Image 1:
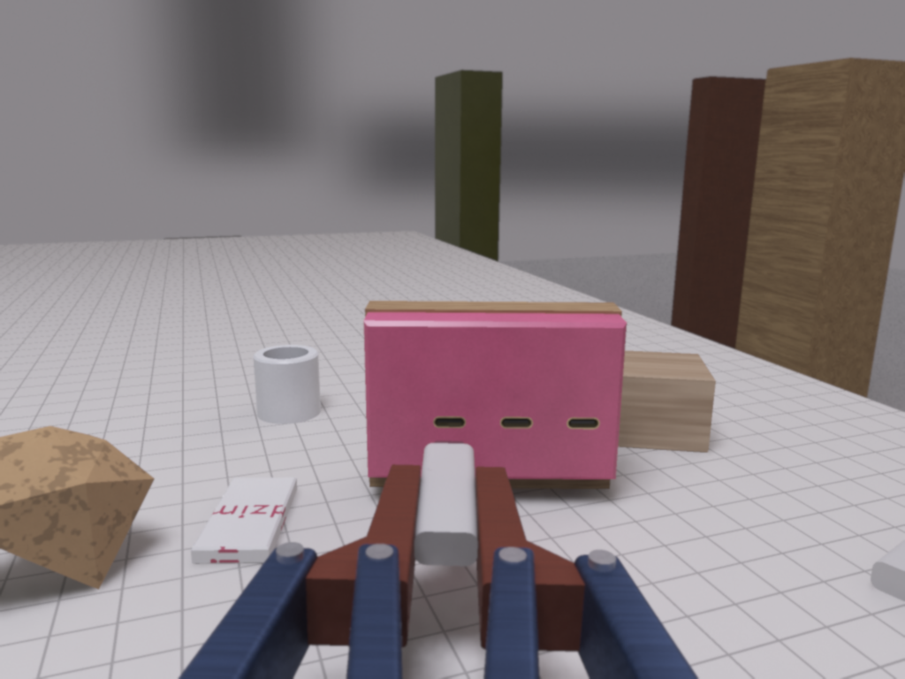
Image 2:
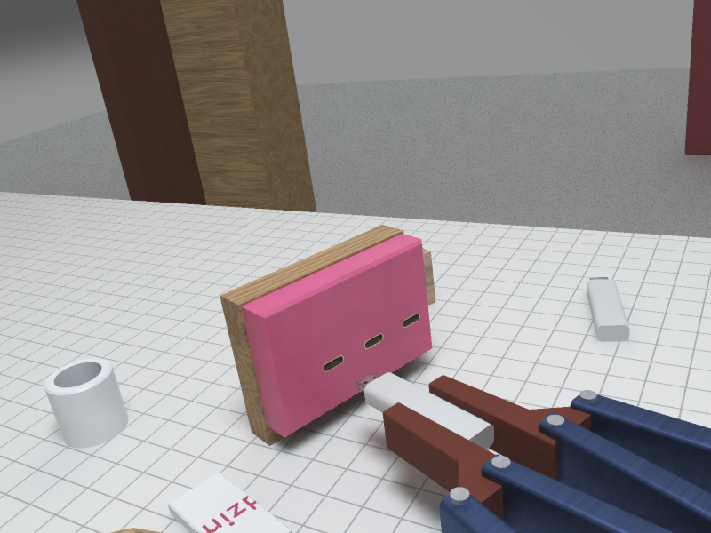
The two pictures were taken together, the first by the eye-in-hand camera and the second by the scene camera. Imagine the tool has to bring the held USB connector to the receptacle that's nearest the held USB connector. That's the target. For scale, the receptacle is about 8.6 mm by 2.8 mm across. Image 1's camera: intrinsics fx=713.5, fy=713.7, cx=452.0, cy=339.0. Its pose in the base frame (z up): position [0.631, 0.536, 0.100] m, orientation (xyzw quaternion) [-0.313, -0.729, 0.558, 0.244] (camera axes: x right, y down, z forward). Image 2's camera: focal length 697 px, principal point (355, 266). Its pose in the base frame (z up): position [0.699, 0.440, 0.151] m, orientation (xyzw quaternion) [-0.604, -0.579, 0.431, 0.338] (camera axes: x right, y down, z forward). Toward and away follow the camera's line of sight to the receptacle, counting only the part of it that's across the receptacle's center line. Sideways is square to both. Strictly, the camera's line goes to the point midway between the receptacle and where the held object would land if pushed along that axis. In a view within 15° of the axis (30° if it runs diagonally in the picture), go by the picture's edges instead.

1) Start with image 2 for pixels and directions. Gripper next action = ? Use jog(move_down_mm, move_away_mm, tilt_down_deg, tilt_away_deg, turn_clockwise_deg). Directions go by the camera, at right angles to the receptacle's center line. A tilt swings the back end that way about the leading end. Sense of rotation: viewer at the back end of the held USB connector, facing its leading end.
jog(0.0, 0.0, -1, 0, -1)

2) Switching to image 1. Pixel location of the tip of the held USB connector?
(449, 444)

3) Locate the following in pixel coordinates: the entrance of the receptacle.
(449, 422)

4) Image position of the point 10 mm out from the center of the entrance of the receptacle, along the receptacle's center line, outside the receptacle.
(449, 436)

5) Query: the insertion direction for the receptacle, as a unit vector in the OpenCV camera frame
[0.01, -0.26, 0.97]

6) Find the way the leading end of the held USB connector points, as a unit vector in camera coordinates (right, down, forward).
[0.01, -0.27, 0.96]

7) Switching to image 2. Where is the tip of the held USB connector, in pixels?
(363, 379)

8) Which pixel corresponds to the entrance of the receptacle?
(333, 363)

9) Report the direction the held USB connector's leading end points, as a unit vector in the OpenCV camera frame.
[-0.64, -0.24, 0.73]

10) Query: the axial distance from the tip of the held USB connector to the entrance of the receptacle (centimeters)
1.6

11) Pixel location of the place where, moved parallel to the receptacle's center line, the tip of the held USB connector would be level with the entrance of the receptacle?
(333, 363)

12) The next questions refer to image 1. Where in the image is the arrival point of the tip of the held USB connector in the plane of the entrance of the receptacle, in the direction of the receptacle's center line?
(449, 422)
